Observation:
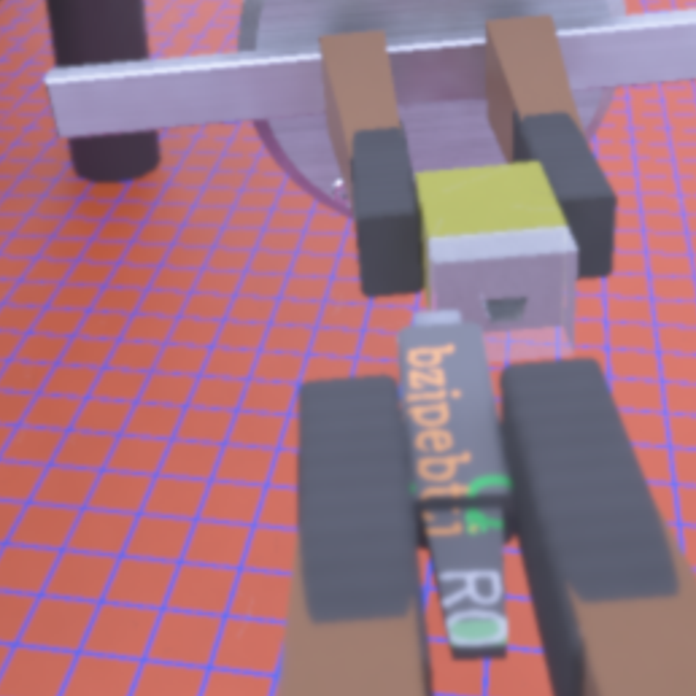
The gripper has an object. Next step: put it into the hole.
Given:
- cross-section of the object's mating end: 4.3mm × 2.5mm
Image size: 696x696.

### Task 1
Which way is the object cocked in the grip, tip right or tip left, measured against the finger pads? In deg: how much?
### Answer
2° right
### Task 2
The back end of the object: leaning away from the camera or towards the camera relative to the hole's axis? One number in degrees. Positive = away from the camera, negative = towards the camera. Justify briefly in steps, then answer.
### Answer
Tip at (436, 321)
30 mm back along its center line: (464, 532)
If it were straight, that would be at (474, 529)
The difference has a component of 1.2 px away from the camera
At about 10.05 px/mm, that's 1.2 / 10.05 = 0.1 mm
Its back end leans asin(0.1 / 30) = 0° that way
So: 0
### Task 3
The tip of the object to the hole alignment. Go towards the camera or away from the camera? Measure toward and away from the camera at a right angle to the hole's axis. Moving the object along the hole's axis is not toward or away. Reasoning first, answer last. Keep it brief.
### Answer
Tip at (436, 321), hole at (505, 310)
Gap along the axis ≈ 12.0 mm
Pushed straight in, it lands at (425, 262)
Its miss has a component of 65.3 px towards the camera
Scale that way ≈ 8.04 px/mm
Offset = 65.3 / 8.04 = 8.1 mm
So: Away
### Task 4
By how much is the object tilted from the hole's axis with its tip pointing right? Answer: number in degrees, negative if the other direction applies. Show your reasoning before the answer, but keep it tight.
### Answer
Tip at (436, 321)
30 mm back along its center line: (464, 532)
If it were straight, that would be at (474, 529)
The difference has a component of 11.4 px left
At about 13.44 px/mm, that's 11.4 / 13.44 = 0.8 mm
Its back end leans asin(0.8 / 30) = 2° that way, so its tip points right
So: 2
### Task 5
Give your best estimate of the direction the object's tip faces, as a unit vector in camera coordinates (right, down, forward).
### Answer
[0.01, -0.56, 0.83]
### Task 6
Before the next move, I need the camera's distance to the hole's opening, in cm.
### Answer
12.3 cm
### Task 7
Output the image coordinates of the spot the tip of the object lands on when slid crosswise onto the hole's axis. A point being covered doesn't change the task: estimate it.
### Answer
(523, 371)
